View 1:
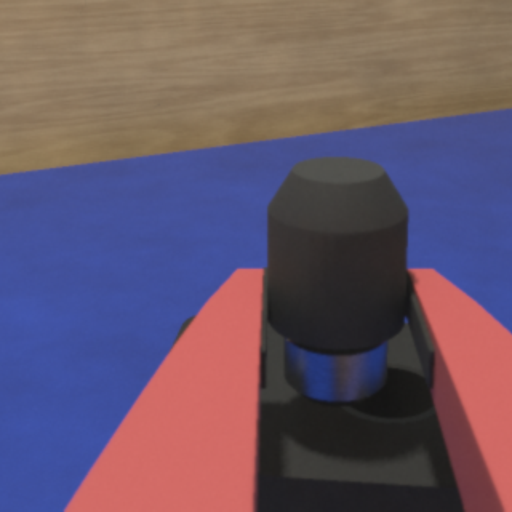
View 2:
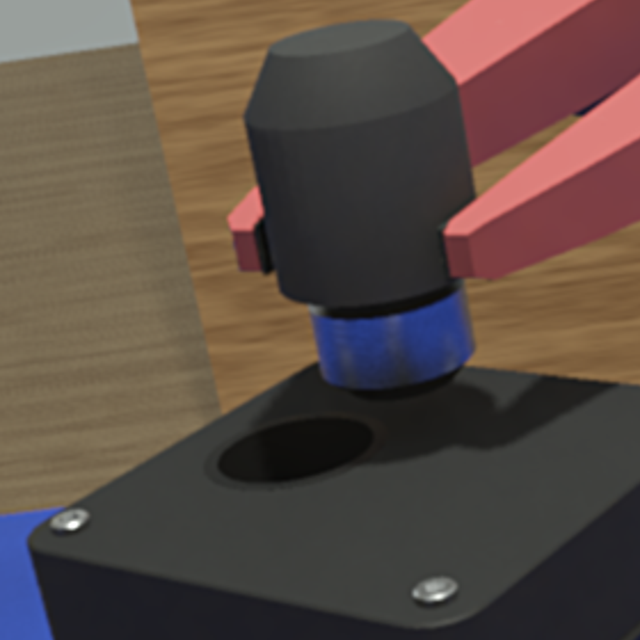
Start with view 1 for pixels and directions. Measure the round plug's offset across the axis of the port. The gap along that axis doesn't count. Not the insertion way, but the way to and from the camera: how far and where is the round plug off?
10.0 mm too close to the camera
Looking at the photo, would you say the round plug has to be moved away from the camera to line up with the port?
Yes
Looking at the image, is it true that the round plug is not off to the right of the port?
Yes
